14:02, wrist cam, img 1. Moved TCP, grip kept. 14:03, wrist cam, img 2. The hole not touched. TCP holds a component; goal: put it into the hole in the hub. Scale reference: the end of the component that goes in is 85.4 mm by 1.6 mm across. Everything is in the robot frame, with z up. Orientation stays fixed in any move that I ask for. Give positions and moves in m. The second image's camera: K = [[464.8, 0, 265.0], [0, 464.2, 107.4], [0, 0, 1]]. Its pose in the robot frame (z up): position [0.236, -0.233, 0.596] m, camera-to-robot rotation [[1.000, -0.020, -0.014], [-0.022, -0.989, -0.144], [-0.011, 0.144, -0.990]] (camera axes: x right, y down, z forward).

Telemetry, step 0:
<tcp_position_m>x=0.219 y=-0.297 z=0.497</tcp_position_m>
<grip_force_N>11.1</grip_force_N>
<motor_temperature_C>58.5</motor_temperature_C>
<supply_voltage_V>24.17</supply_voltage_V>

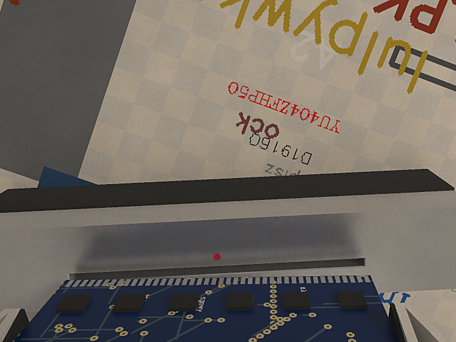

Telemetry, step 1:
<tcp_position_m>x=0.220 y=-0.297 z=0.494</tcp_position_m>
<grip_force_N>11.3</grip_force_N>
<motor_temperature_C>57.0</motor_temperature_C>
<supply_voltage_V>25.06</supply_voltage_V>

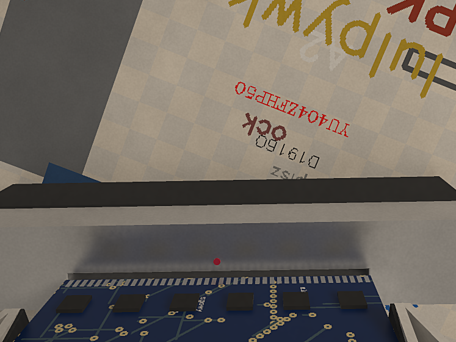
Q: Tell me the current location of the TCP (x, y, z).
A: x=0.220 y=-0.297 z=0.494
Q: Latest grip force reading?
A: 11.3 N
